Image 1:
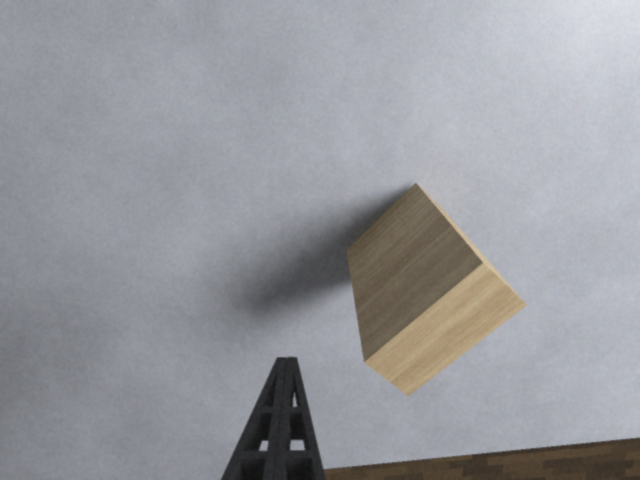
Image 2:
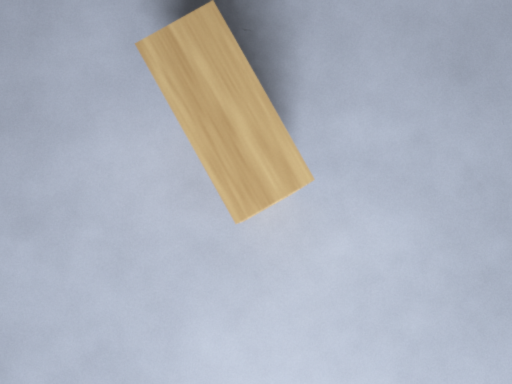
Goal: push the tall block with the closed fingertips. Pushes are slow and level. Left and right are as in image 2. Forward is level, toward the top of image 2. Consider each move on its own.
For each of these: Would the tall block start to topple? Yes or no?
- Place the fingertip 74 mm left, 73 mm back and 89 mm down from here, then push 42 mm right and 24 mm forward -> Yes
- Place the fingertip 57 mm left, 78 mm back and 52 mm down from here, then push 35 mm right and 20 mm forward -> Yes
